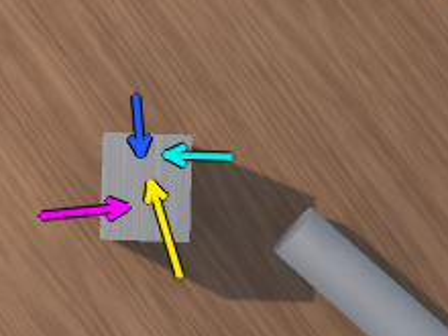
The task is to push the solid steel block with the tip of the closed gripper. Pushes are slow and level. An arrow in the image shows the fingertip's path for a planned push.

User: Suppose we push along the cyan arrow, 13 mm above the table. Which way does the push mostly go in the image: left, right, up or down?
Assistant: left

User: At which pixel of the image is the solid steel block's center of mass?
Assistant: [143, 187]

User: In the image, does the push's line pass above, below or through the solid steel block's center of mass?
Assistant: Above it

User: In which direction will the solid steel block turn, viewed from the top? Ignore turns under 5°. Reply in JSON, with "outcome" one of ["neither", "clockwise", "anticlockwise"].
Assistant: {"outcome": "anticlockwise"}
